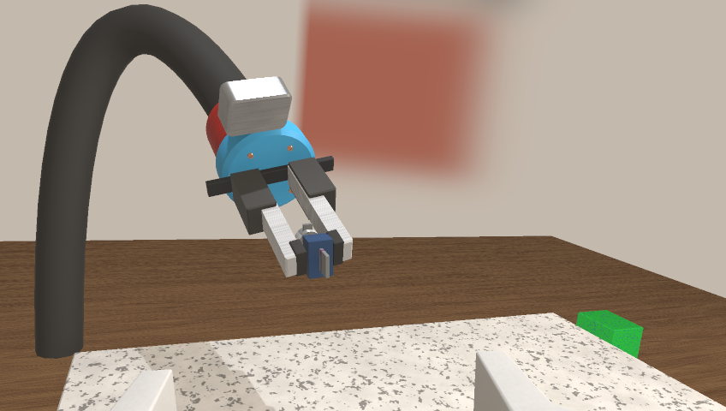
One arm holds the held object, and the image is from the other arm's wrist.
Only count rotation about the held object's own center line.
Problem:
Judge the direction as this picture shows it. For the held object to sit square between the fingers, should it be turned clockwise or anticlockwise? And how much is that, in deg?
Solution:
anticlockwise, 7.2 deg

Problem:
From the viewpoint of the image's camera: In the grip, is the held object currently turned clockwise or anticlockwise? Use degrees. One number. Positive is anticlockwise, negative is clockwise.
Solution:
-7.2

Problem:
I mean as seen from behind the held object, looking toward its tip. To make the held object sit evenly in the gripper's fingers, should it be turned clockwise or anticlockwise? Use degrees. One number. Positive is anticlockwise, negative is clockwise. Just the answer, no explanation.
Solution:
-7.2

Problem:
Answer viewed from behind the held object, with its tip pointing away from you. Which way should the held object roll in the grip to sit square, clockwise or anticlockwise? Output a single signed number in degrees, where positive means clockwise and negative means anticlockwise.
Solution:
7.2
